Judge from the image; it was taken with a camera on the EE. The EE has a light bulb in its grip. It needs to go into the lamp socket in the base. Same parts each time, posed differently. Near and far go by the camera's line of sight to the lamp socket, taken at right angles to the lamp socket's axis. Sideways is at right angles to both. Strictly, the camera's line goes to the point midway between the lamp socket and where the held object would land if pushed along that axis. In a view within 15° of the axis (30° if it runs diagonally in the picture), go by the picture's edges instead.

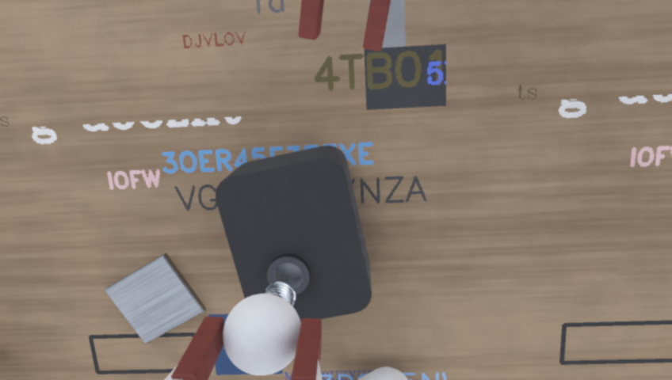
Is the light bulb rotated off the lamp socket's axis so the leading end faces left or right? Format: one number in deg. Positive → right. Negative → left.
3
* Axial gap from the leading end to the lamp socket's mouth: 25.1 mm

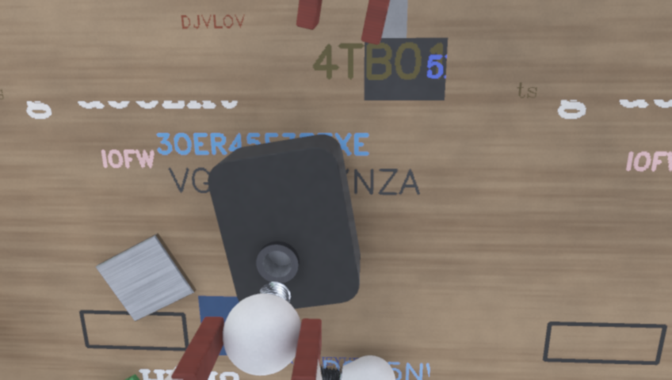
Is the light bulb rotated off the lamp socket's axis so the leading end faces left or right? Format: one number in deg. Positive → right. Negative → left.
-1
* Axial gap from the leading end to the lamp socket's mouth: 27.1 mm

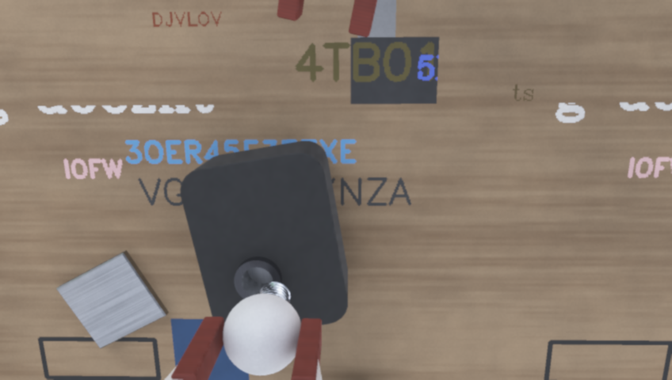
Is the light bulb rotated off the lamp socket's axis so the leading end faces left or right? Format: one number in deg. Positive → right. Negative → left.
0
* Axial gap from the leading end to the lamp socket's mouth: 7.4 mm

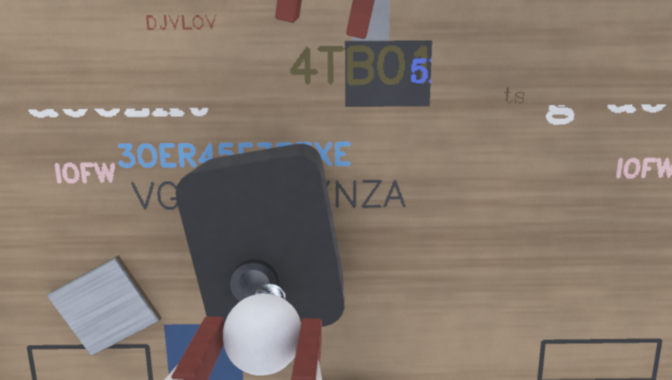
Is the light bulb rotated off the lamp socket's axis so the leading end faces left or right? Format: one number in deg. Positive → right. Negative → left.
-2
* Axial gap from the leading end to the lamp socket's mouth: 6.6 mm

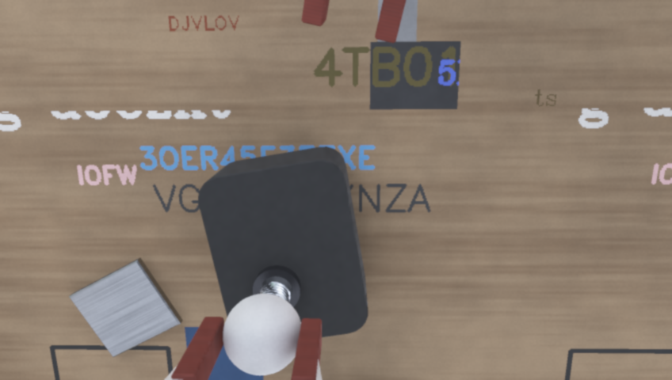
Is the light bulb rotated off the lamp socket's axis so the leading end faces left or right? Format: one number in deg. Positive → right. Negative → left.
0
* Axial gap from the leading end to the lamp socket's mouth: 3.3 mm

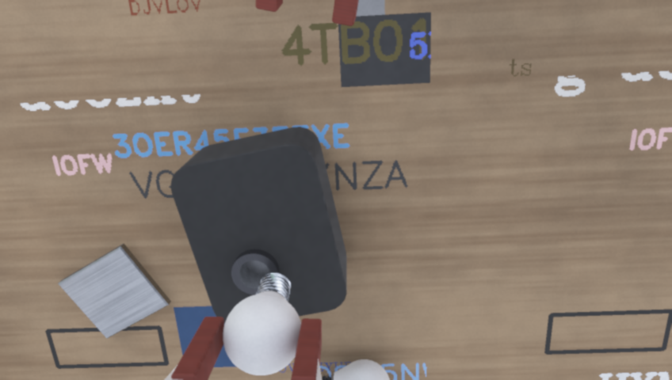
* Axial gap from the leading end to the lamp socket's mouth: 8.1 mm

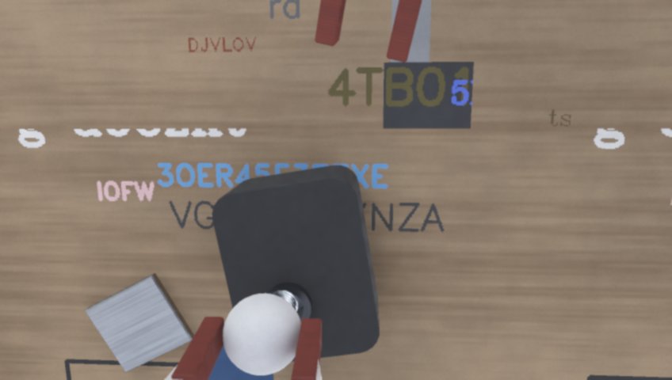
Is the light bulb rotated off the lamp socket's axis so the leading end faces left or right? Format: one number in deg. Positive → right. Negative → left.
6
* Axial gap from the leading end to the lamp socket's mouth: 2.4 mm

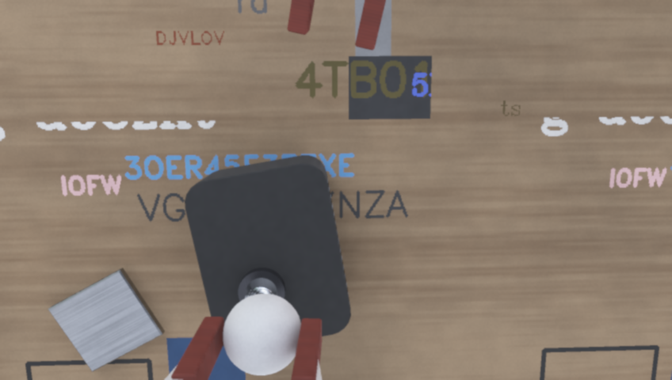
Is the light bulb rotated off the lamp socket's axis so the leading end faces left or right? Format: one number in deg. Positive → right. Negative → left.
-9
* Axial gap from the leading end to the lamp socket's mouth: 7.8 mm
